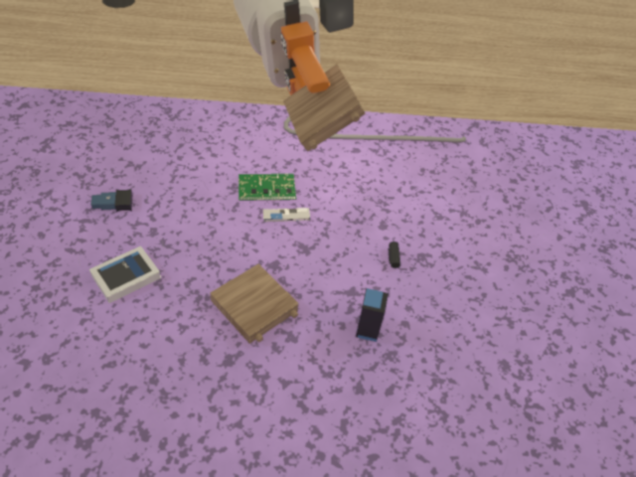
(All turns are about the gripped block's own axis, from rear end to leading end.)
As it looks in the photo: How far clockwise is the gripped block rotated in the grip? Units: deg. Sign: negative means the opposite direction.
-27
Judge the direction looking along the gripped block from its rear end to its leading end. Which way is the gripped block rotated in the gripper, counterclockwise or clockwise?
Clockwise
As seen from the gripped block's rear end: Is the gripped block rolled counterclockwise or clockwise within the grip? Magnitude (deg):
27 degrees clockwise
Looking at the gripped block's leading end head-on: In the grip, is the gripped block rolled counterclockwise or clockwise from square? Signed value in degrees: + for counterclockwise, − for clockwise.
27
